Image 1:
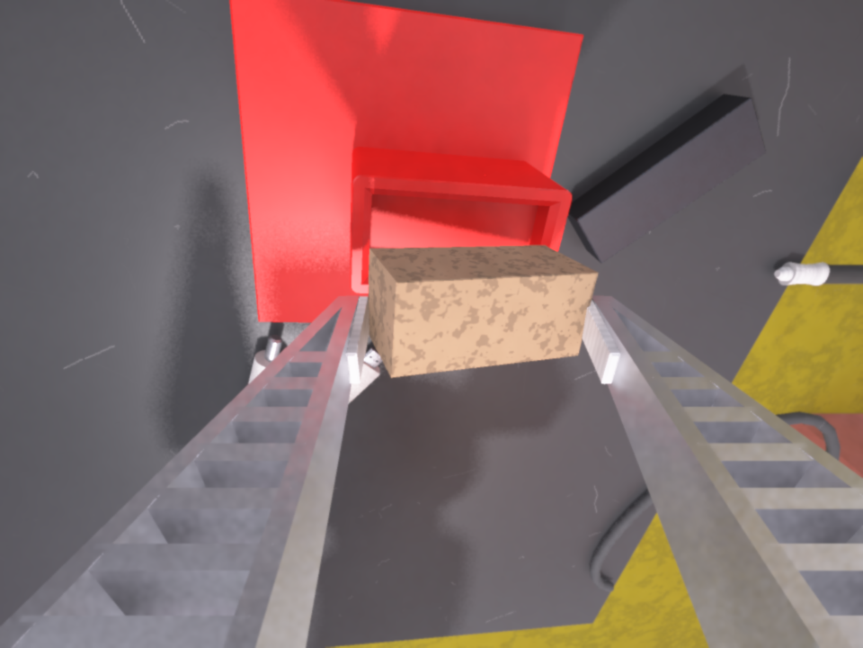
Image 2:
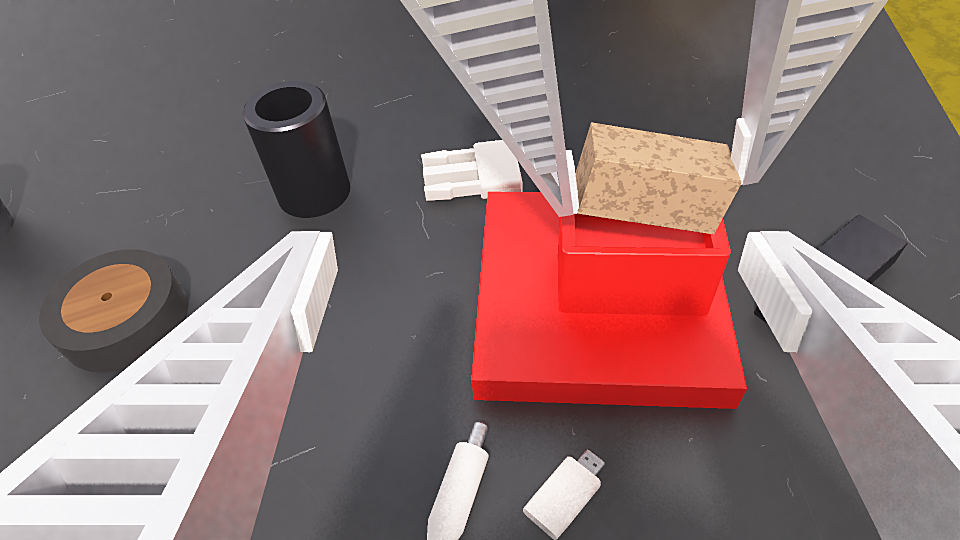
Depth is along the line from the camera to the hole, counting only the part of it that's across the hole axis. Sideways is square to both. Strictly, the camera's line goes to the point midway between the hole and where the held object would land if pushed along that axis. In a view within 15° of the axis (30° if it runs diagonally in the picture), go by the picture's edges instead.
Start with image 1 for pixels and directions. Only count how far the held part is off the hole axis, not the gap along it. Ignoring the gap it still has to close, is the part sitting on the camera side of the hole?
No

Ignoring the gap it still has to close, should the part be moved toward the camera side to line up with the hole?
Yes

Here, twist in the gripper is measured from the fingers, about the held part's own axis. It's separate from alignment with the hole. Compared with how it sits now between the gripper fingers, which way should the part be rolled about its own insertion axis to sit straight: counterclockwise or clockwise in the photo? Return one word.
counterclockwise

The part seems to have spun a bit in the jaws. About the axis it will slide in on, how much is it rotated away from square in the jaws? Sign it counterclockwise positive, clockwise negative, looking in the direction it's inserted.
-5°

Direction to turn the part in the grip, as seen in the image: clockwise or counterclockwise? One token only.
counterclockwise

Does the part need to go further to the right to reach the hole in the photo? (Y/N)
Y

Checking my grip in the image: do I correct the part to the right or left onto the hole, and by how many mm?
Right, 5 mm

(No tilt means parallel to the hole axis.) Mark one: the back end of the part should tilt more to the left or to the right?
left

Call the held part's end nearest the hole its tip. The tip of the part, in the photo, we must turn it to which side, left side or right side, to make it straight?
right
